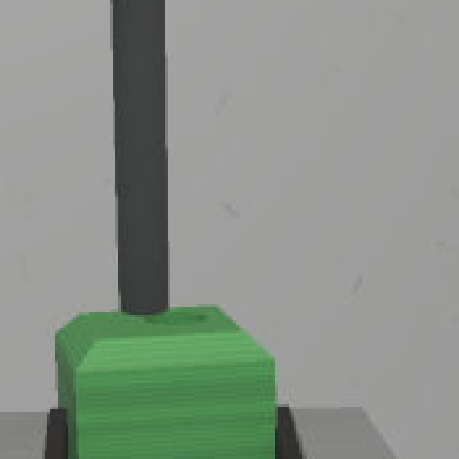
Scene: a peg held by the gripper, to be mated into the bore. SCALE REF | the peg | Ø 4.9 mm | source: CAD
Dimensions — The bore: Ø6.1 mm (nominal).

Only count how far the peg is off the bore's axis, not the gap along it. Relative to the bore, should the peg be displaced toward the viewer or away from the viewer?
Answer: Toward the viewer
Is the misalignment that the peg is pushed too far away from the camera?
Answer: Yes
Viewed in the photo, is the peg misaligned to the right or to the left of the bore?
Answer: Left
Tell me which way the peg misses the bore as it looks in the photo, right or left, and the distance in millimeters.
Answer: Left, 3.0 millimeters
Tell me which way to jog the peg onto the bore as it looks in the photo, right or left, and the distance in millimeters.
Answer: Right, 3.0 millimeters
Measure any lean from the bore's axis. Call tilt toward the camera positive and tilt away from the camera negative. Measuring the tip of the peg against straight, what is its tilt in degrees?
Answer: -7.7°
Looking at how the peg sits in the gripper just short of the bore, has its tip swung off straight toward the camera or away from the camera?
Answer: Its tip has swung 7.7° away from the camera.
